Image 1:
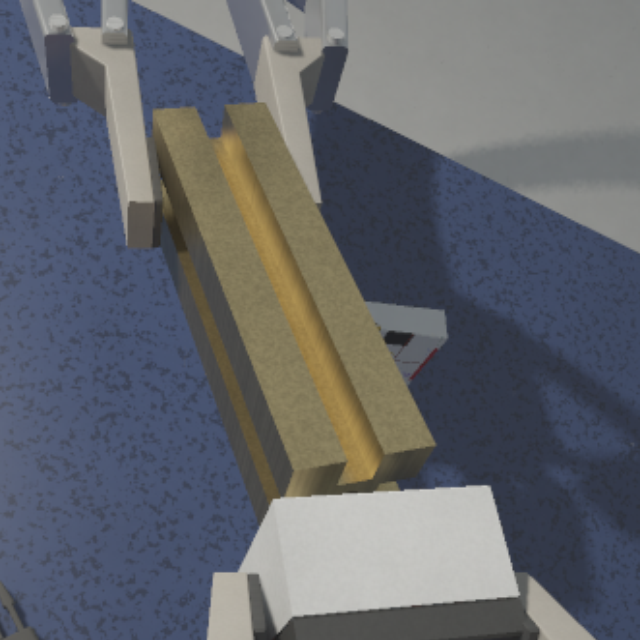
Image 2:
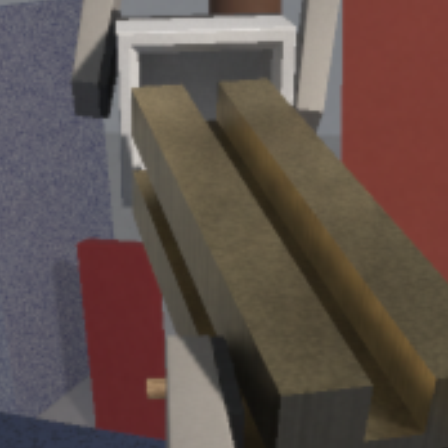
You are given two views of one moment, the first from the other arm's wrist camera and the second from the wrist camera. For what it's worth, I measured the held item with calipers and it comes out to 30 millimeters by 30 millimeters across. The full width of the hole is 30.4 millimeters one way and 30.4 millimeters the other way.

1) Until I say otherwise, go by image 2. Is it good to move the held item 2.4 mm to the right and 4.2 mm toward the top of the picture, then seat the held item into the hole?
Not yet. Tilt the held item's rear end 8 deg to the left and 7 deg toward the top of the picture, pivoting on its tip. Then make that move, and slide it straight in.
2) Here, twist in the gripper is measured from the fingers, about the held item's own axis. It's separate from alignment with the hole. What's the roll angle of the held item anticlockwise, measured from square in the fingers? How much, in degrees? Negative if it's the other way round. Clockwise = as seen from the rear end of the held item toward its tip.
-1
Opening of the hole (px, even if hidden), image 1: [348, 534]
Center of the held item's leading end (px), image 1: [345, 499]
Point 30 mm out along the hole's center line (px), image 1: [322, 405]
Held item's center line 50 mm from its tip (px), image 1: [273, 326]
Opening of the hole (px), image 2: [205, 121]
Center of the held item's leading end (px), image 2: [198, 149]
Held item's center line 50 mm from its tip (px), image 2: [257, 252]
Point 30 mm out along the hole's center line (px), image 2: [218, 154]
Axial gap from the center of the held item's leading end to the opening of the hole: 9.5 mm
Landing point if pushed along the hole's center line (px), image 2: [195, 139]
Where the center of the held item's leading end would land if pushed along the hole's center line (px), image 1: [353, 541]
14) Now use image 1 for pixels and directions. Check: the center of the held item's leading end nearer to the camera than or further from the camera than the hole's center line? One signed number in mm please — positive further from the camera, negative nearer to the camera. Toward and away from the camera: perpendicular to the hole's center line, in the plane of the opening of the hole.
4.8
